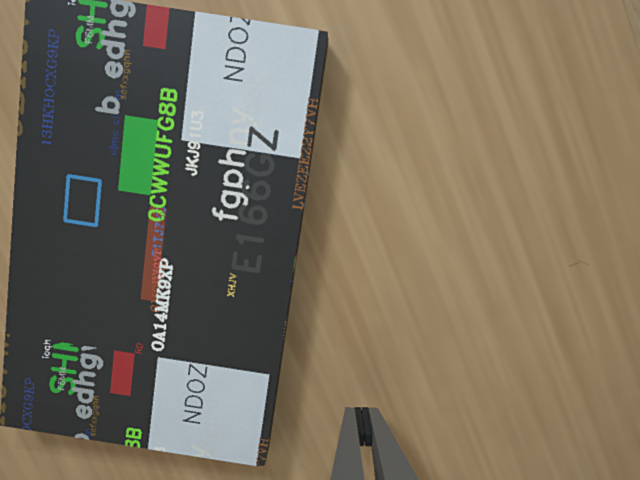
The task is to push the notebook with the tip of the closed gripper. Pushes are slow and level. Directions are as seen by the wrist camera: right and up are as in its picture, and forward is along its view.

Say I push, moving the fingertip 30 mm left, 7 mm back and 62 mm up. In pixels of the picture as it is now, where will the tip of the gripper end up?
(265, 214)

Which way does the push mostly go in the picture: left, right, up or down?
up

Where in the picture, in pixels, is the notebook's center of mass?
(160, 239)

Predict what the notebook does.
It slides, and turns counterclockwise by about 15° (seen from above).

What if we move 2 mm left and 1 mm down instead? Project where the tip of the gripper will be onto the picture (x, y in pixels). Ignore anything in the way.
(355, 414)
